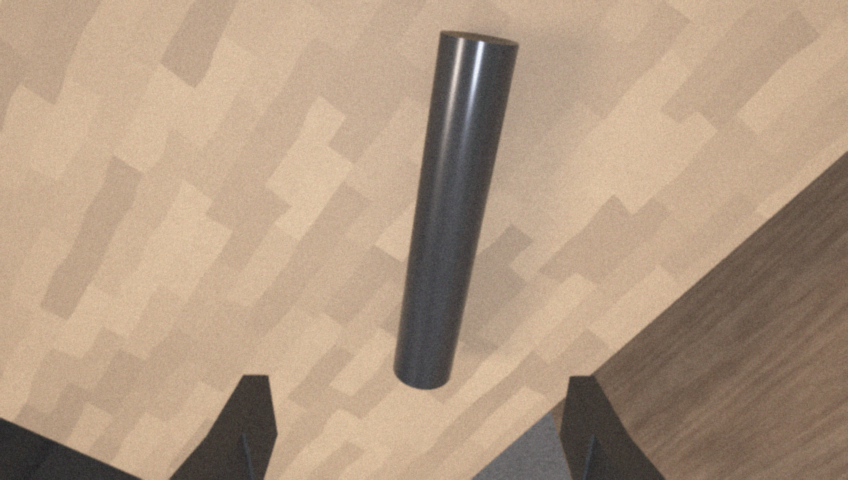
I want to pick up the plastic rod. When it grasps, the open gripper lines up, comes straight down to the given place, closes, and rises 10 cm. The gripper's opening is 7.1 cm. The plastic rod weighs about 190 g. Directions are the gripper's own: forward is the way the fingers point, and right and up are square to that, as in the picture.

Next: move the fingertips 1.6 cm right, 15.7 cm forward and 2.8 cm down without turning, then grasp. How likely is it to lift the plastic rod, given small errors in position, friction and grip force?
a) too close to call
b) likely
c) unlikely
a

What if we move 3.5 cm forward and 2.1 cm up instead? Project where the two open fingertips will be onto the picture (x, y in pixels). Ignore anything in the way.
[295, 261] and [543, 263]

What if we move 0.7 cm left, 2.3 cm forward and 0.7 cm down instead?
[272, 366] and [517, 367]

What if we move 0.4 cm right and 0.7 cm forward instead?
[295, 386] and [572, 387]
